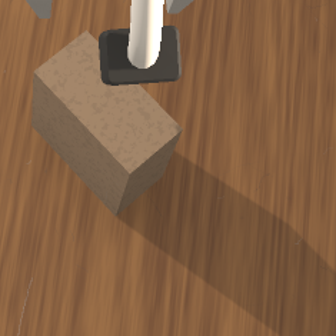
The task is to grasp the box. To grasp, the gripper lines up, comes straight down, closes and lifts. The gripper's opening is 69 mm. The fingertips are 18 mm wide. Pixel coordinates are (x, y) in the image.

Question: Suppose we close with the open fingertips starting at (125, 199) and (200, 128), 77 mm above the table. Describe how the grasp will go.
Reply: It's held firmly, and lifts cleanly.
